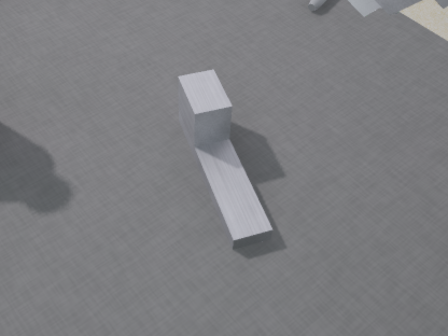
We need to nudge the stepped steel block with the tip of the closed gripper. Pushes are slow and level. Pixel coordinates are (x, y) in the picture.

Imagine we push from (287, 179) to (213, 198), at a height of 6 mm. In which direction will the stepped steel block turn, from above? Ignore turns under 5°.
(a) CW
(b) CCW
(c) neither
a
